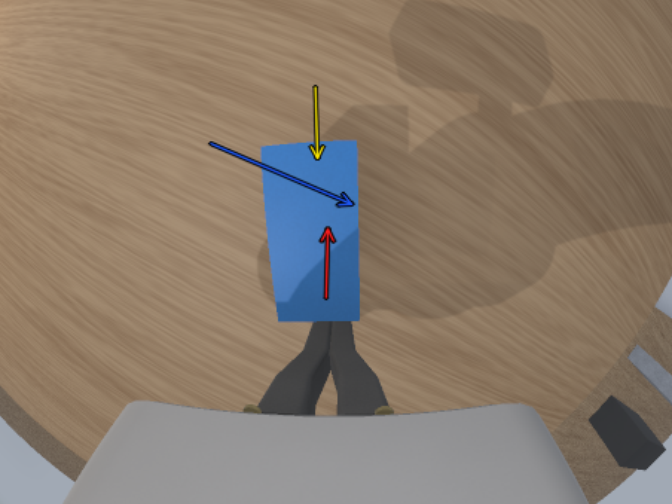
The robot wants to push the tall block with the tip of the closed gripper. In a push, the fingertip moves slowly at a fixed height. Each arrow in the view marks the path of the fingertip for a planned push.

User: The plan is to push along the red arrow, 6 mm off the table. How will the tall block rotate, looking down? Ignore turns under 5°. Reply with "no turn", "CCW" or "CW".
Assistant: no turn
